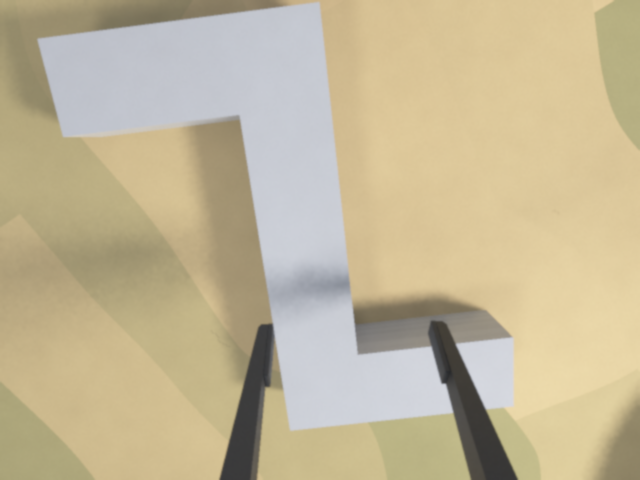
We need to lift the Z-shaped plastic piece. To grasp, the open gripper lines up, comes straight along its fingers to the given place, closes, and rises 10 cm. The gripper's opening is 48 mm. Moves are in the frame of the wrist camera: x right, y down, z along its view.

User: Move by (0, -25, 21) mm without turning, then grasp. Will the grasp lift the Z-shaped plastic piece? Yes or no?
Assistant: No
